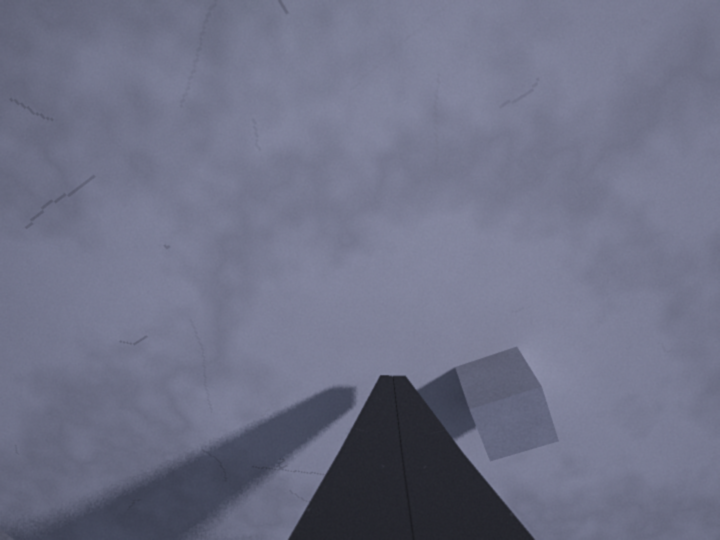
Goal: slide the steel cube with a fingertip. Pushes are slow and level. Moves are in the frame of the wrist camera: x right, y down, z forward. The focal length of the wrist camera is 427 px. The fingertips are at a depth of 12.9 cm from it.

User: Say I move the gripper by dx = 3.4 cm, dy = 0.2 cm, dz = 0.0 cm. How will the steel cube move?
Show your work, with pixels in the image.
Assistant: The push goes from (392, 384) to (503, 390).
In the image, it goes mostly right.
The center of mass is at (504, 401).
The push's line passes above the center of mass.
Pushing right, above the center of mass, turns it clockwise.
Answer: It slides, and turns clockwise by about 35° (seen from above).

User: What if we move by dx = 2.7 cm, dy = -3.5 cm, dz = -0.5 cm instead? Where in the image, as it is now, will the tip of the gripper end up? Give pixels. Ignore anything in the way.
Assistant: (484, 269)

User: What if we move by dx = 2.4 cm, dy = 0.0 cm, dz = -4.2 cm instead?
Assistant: (527, 438)

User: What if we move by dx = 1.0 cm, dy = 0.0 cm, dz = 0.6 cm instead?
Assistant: (421, 378)

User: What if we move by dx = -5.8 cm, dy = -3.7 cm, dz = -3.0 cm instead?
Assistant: (149, 259)
